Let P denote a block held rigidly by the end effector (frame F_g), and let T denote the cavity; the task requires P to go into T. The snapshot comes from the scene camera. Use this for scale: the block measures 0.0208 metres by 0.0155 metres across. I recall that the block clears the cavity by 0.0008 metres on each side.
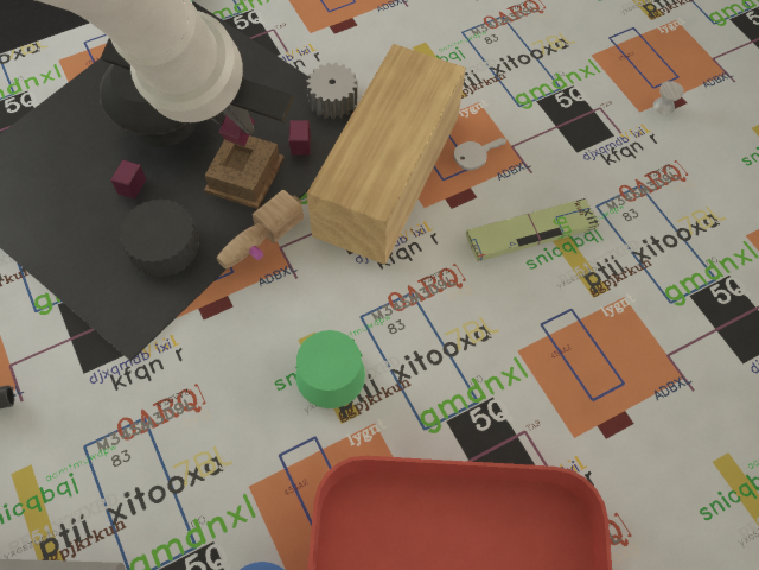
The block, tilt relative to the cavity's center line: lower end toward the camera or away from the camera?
away
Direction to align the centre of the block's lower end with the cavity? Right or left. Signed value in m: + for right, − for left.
-0.0067
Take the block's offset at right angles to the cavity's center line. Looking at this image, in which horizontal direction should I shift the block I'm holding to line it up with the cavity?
To the left.
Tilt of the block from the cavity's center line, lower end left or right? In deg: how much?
11 degrees right
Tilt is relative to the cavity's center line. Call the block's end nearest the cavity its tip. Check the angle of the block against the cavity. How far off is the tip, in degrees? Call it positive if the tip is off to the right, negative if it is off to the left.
+11°
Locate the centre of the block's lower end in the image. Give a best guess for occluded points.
(240,131)
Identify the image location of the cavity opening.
(237,156)
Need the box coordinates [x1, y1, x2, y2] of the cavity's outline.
[222, 142, 253, 169]
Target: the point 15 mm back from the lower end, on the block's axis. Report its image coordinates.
(235,125)
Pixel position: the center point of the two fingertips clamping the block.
(235,126)
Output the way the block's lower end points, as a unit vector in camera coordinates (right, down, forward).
[0.09, 0.14, 0.99]
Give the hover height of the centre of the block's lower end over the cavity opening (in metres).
0.0306
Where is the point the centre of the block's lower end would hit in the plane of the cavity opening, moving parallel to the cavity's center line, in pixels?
(246,156)
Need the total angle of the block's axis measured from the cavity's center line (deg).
20
